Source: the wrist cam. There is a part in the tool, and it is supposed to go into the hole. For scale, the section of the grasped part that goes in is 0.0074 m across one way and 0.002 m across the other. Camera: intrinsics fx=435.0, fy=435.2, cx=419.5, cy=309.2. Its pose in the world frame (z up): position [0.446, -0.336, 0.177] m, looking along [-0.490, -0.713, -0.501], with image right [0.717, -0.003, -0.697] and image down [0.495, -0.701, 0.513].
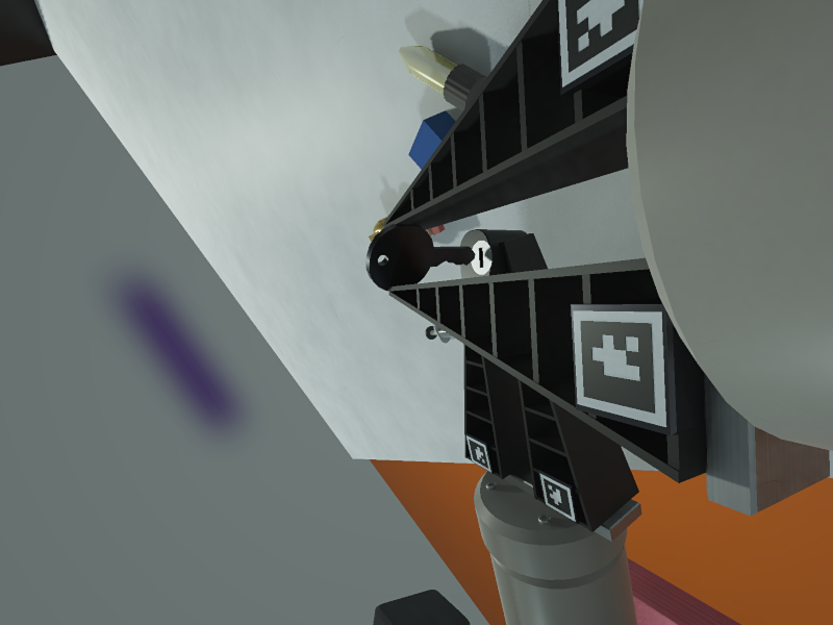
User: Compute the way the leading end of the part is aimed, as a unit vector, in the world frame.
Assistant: [0.33, -0.30, -0.89]
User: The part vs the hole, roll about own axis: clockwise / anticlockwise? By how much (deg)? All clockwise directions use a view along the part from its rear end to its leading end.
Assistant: clockwise, 30 degrees
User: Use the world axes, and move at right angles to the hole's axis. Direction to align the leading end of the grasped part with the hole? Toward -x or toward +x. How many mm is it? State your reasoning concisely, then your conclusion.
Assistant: Move toward the bottom of the picture ≈ 0.7 mm, along [0.44, -0.78, 0.44]
Move further from the camera ≈ -1.2 mm, along [-0.83, -0.54, -0.13]
x: 0.7 × 0.44 + -1.2 × -0.83 = 1.3 mm
Final answer: +x, 1.3 mm
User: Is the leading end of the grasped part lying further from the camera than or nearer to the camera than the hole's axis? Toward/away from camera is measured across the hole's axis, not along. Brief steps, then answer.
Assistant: Leading end at (473, 255), hole at (481, 257)
Gap along the axis ≈ 2.9 mm
Pushed straight in, it lands at (479, 255)
Its miss has a component of 1.9 px further from the camera
Scale that way ≈ 1.58 px/mm
Offset = 1.9 / 1.58 = 1.2 mm
Final answer: further
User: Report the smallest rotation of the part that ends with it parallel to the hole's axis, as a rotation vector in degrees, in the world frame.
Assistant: [-1, 0, 0]
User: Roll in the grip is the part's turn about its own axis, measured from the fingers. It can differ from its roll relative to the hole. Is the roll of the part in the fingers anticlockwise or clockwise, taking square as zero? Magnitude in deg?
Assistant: clockwise, 30 degrees
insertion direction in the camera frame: [0.86, -0.07, 0.50]
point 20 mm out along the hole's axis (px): (438, 258)
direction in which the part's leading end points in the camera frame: [0.86, -0.09, 0.50]
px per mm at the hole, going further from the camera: 1.6
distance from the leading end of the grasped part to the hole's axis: 1.4 mm
